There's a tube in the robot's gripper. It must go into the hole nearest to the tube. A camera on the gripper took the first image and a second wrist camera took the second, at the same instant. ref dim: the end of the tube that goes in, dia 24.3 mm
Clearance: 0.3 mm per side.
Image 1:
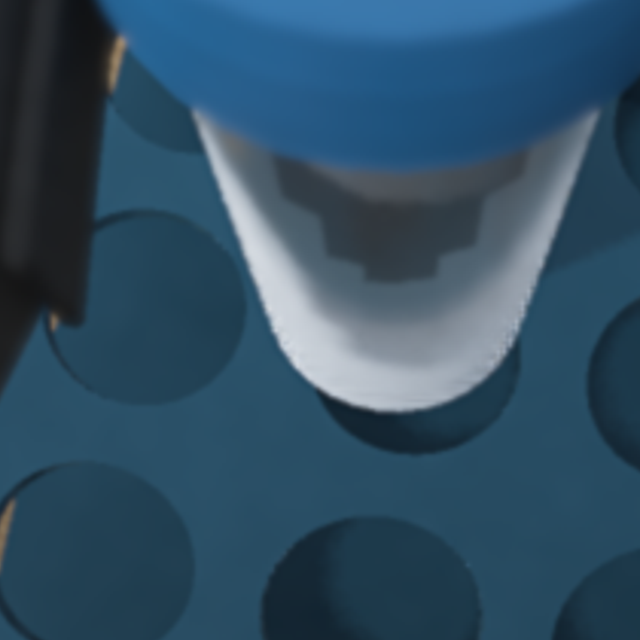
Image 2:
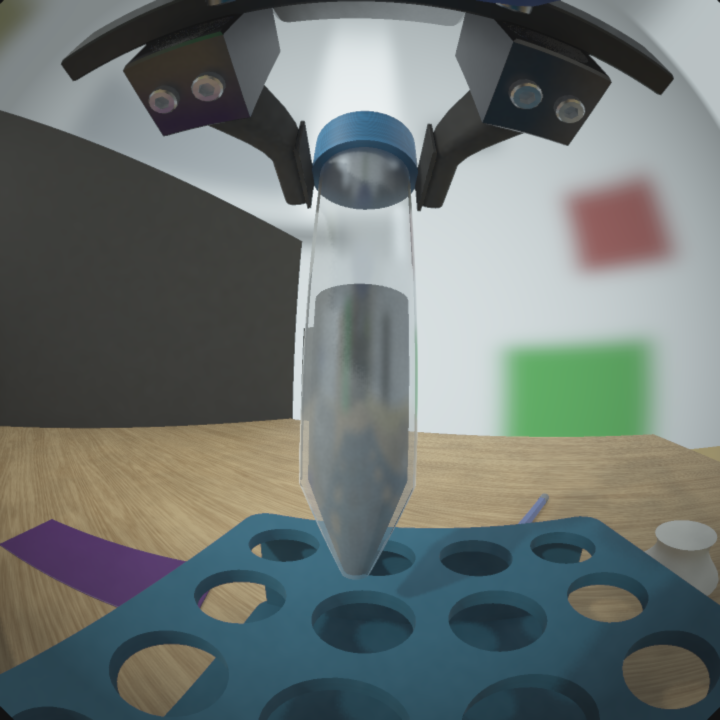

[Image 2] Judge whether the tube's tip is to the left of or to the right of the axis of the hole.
Left
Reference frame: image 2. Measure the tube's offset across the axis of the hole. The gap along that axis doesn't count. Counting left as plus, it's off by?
2.2 mm
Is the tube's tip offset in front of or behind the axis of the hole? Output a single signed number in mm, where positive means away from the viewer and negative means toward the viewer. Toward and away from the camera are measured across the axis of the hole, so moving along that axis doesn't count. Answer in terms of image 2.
+0.4
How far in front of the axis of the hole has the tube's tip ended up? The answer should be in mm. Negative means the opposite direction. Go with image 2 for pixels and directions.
-0.4
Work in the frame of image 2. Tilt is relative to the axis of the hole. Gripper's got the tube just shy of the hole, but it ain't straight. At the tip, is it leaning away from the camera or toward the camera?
Toward
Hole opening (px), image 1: (415, 353)
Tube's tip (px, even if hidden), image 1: (396, 335)
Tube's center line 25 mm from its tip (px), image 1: (396, 278)
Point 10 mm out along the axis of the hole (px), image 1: (416, 344)
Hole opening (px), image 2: (363, 618)
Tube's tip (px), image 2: (355, 573)
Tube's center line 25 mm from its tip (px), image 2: (357, 468)
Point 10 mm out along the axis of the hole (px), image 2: (364, 588)
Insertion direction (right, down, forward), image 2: [-0.02, 1.00, -0.10]
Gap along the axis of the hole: 14.3 mm
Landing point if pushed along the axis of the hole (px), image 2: (354, 617)
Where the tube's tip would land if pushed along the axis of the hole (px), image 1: (396, 350)
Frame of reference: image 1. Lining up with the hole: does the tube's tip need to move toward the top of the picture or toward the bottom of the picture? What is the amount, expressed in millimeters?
Down, 0.5 mm
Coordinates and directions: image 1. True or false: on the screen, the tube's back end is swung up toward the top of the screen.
True
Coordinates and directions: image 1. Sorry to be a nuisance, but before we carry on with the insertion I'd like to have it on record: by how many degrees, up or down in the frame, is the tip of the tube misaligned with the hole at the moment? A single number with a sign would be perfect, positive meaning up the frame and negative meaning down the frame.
-5°
